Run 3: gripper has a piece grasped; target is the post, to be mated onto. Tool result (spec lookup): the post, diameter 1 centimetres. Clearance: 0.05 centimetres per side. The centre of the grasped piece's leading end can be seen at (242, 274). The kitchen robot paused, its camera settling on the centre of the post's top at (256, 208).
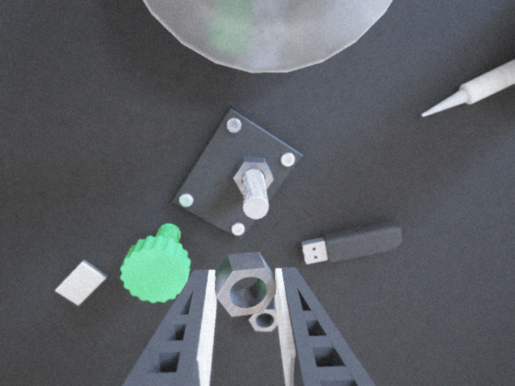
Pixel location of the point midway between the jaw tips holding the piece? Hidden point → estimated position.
(245, 285)
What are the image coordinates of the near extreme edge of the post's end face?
(255, 196)
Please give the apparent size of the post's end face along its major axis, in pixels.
25 px
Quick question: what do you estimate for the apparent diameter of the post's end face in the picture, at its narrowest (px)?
22 px
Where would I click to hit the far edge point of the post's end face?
(256, 219)
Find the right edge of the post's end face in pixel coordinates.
(268, 207)
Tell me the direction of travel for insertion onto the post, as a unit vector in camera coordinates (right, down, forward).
[-0.04, -0.39, 0.92]
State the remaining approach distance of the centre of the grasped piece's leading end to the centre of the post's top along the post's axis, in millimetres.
33.9 mm
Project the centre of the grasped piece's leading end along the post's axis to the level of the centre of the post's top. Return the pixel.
(242, 222)
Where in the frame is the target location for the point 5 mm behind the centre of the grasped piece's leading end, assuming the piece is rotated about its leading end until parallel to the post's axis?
(242, 285)
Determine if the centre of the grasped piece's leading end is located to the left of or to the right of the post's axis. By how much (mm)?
Left, 5.6 mm
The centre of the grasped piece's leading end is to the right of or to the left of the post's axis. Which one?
Left
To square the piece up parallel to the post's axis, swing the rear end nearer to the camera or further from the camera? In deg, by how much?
Nearer, 1°
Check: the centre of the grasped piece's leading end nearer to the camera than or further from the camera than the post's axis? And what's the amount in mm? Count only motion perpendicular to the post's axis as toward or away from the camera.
Further, 6.0 mm
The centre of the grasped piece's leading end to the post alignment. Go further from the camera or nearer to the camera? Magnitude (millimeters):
Nearer, 6.0 mm
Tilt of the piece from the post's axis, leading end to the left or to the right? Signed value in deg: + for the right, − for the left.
-11
